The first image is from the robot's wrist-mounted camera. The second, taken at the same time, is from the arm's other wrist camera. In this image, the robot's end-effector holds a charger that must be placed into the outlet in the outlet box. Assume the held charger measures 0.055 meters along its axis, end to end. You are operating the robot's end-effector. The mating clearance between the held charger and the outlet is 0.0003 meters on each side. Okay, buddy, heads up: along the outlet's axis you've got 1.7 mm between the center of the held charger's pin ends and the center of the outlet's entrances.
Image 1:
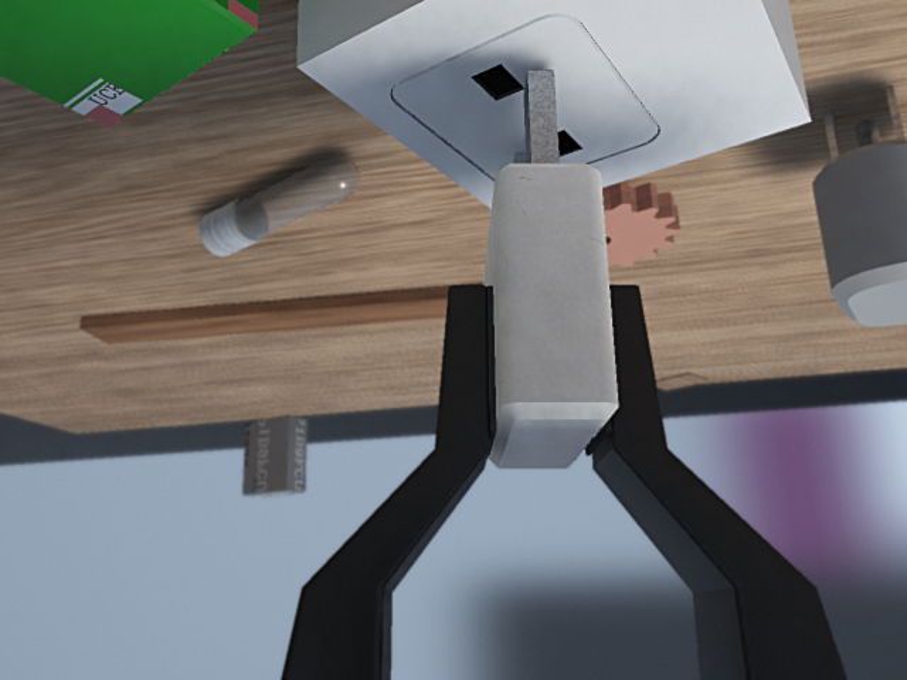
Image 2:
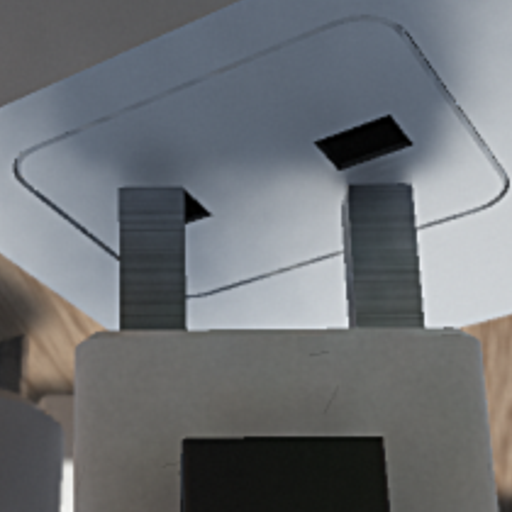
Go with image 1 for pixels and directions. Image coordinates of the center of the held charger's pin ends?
(530, 123)
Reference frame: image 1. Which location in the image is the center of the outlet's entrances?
(531, 115)
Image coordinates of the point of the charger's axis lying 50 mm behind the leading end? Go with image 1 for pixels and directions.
(543, 412)
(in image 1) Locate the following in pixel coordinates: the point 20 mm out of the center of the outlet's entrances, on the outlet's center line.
(538, 223)
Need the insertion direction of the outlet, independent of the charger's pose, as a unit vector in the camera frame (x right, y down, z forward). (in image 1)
[-0.03, -0.96, 0.29]
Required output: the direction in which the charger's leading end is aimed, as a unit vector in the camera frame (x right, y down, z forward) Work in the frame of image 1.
[0.00, -0.94, 0.33]
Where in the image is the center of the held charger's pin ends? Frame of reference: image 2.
(263, 194)
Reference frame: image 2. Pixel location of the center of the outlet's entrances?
(260, 180)
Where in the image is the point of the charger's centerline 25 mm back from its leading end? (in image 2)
(273, 425)
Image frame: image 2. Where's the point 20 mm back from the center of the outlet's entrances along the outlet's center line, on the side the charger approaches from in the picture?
(260, 363)
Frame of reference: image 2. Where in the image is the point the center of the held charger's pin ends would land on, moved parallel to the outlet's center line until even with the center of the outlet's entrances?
(263, 179)
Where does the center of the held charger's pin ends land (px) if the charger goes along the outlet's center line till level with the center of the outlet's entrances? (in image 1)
(530, 114)
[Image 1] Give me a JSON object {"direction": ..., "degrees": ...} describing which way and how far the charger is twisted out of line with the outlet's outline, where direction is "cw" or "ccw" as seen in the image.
{"direction": "cw", "degrees": 34}
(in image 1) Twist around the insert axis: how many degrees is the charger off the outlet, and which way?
34°, clockwise
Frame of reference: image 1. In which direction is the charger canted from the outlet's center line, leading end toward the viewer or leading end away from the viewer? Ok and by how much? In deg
away, 2°
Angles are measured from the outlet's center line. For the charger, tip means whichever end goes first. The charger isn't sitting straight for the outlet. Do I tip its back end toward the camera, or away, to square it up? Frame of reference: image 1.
Away
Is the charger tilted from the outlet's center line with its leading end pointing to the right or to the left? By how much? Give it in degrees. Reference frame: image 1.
right, 1°
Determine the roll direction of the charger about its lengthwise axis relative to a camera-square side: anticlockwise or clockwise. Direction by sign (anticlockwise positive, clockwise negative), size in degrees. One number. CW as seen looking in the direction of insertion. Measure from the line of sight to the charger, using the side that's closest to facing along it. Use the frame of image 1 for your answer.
-8
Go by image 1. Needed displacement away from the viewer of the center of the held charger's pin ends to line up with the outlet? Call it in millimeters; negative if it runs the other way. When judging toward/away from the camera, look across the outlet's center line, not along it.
+0.2
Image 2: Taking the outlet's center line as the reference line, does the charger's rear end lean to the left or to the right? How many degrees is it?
right, 2°
